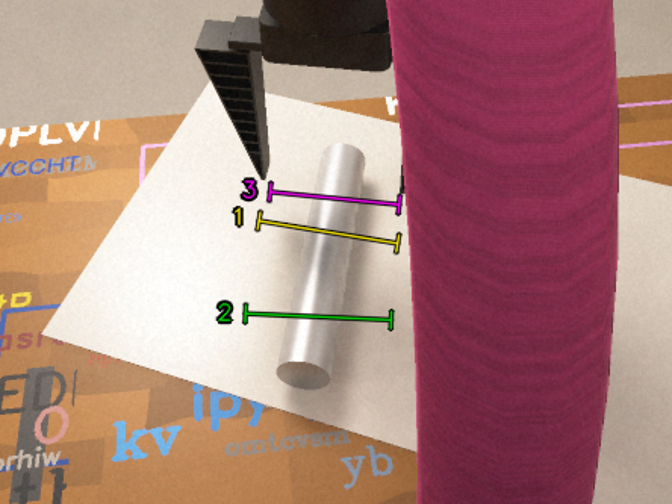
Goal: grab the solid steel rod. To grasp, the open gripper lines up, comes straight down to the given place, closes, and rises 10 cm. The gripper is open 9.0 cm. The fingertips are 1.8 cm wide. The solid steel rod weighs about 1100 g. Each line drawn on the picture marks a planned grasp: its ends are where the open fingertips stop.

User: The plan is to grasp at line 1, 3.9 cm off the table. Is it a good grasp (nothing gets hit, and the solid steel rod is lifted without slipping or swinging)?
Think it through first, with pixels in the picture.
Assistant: Open fingertips: (258, 220) and (397, 243)
Way in: clear.
Between the pads: nothing. They close 0.7 cm short of it.
Answer: No.
